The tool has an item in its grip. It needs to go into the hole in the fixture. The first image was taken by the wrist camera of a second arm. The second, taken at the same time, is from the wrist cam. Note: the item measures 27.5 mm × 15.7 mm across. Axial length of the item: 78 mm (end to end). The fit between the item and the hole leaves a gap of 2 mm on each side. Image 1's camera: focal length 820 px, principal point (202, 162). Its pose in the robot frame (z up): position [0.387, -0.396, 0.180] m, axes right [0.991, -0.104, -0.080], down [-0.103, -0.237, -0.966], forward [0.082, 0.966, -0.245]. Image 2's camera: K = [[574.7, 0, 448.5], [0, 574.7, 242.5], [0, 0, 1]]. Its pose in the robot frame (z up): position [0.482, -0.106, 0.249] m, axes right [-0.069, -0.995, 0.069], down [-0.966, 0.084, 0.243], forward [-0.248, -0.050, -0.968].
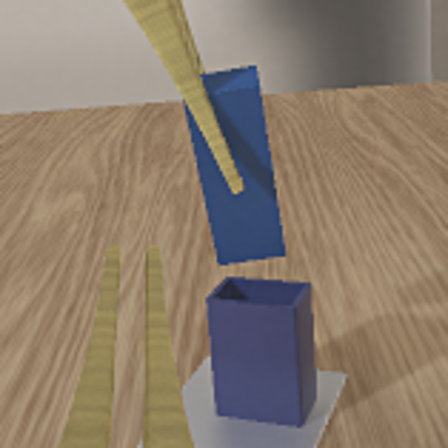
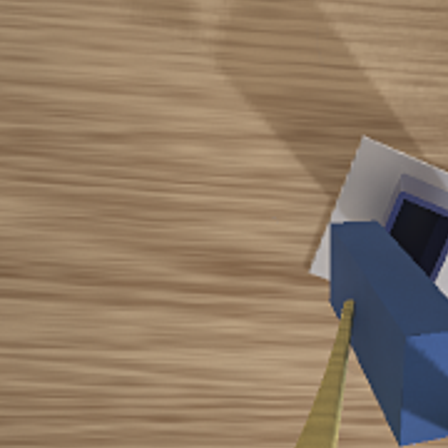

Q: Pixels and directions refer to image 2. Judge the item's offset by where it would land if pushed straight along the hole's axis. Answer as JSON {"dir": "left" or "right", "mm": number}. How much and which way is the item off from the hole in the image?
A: {"dir": "left", "mm": 19.7}

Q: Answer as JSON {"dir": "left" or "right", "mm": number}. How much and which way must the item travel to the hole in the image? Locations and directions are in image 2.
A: {"dir": "right", "mm": 19.7}

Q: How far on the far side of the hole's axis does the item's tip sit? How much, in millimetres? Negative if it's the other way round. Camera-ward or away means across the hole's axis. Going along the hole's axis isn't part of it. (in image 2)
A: 4.2

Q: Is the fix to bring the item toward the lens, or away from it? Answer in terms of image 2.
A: Toward the lens, 4.2 mm.

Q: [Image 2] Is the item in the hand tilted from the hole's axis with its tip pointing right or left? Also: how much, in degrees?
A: 19 degrees left

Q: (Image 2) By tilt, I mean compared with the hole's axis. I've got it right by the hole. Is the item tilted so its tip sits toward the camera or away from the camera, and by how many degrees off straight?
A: Tip toward the camera, 3°

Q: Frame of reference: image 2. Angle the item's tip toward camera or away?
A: away

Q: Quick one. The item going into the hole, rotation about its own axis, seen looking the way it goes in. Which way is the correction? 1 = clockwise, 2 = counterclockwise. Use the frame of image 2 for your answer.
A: 1

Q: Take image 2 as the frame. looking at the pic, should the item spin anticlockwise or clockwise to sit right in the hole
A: clockwise
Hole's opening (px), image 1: (259, 291)
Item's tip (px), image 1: (251, 249)
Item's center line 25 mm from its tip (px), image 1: (241, 200)
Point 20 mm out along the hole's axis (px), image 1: (255, 242)
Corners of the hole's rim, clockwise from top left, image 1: (229, 278), (305, 284), (291, 305), (212, 298)
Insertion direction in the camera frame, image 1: [0.08, 0.97, 0.25]
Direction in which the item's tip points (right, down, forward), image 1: [0.17, 0.82, 0.54]
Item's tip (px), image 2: (352, 260)
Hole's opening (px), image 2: (412, 249)
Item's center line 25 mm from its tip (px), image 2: (372, 290)
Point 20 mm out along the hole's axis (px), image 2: (412, 265)
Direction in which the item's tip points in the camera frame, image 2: [-0.38, -0.33, 0.86]
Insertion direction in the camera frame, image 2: [-0.07, -0.24, 0.97]
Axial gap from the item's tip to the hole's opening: 10.1 mm
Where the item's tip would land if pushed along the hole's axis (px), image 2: (355, 252)
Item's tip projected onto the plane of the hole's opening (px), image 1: (252, 272)
